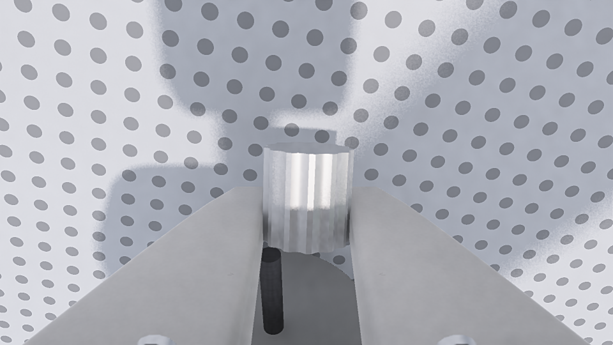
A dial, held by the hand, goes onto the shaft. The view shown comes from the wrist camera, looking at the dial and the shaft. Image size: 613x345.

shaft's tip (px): [269, 254]
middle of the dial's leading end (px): [305, 237]
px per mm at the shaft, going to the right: 4.5
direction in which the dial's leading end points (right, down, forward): [-0.04, 0.98, 0.19]
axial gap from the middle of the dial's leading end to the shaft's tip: 0.36 cm
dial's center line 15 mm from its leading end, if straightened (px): [305, 181]
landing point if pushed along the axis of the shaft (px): [305, 250]
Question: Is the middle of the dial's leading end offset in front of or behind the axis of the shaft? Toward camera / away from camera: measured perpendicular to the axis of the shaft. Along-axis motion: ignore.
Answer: behind
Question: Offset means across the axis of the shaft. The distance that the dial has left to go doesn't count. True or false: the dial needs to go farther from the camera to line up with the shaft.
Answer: False
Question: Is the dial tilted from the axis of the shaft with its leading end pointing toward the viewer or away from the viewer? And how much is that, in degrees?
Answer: 21° toward
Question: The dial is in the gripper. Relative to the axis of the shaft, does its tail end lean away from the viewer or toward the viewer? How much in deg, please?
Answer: 21° away
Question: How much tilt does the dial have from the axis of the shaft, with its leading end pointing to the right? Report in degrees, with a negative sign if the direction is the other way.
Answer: -3
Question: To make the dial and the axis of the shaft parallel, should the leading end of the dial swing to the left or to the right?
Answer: right
